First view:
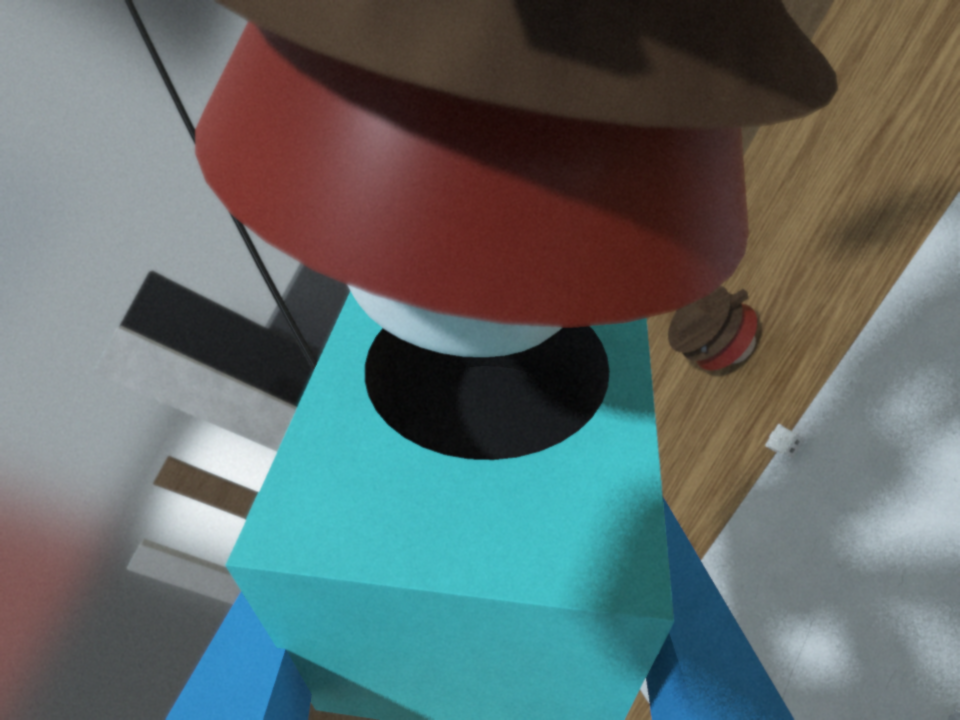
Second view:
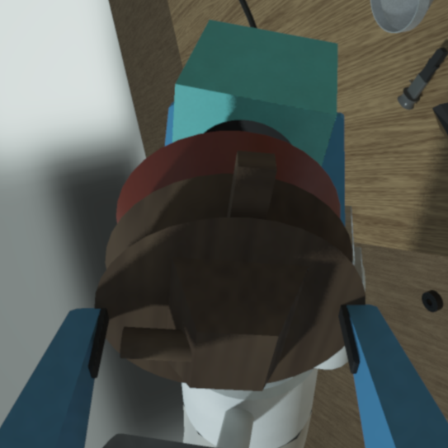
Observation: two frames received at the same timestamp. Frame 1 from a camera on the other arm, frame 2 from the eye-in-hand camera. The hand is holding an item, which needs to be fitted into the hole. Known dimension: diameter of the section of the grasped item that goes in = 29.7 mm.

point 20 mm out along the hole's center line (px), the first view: (486, 238)
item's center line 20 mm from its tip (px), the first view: (489, 129)
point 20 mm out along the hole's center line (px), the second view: (234, 209)
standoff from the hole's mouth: 11.9 mm
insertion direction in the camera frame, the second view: [0.16, -0.63, 0.76]
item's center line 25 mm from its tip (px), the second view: (229, 244)
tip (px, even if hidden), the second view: (228, 182)
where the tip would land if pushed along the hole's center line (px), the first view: (463, 347)
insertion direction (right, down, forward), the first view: [0.01, 0.71, 0.70]
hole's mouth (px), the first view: (486, 361)
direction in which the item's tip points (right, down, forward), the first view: [-0.17, 0.71, 0.68]
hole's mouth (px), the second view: (245, 166)
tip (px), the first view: (460, 280)
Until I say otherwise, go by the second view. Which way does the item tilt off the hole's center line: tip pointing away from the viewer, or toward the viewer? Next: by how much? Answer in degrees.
3° away
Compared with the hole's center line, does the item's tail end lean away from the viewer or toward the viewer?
toward
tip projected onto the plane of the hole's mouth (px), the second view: (234, 158)
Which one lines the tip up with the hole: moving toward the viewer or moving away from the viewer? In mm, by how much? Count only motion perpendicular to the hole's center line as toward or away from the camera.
2.0 mm away
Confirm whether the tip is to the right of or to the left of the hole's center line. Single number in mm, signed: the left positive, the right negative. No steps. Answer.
3.7
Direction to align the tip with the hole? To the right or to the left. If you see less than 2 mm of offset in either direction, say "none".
right
